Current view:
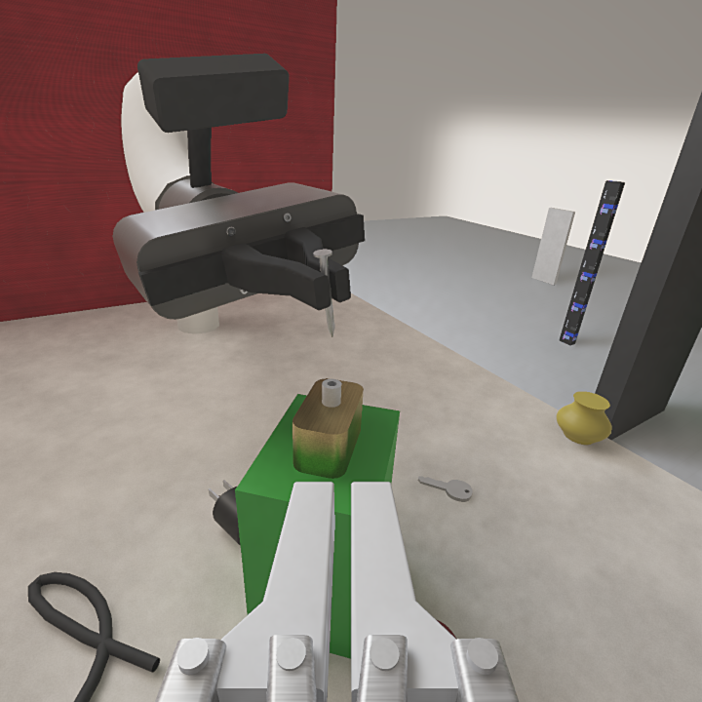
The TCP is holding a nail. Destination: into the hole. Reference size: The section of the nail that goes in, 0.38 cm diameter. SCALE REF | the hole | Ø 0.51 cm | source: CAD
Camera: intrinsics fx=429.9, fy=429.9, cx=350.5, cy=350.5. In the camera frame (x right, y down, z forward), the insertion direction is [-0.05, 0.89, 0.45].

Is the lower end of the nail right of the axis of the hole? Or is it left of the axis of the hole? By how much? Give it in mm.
0.5 mm left
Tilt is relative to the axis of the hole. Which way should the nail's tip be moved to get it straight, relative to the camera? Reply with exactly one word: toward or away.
toward
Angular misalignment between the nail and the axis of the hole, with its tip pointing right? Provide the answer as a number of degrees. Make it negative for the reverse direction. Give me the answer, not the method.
7
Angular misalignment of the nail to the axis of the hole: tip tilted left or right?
Right
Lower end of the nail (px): [332, 337]
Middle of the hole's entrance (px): [331, 383]
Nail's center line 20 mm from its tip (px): [328, 300]
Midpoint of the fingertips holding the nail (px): [333, 289]
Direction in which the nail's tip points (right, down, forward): [0.08, 0.85, 0.53]
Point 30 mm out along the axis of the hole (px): [333, 331]
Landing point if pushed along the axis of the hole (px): [330, 382]
